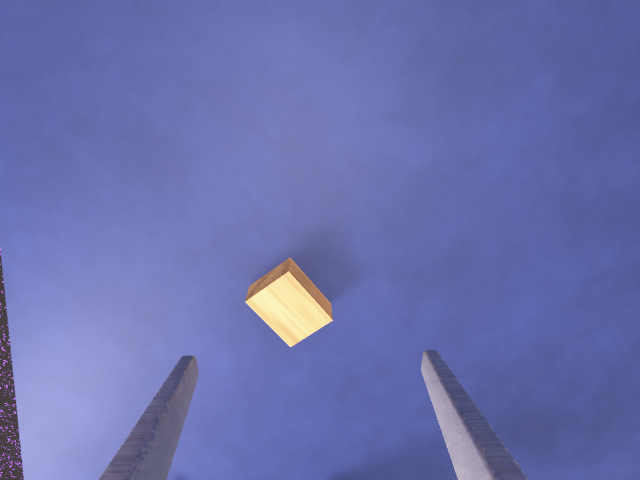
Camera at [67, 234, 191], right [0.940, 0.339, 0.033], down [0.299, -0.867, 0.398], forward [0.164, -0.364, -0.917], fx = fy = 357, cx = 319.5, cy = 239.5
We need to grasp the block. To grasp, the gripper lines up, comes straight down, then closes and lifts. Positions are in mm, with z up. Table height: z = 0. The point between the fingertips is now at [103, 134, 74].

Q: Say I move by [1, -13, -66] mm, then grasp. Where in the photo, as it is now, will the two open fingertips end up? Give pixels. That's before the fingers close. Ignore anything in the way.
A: [225, 302] and [381, 300]

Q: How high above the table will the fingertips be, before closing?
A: 8 mm

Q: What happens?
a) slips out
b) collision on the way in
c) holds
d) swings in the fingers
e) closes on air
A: c
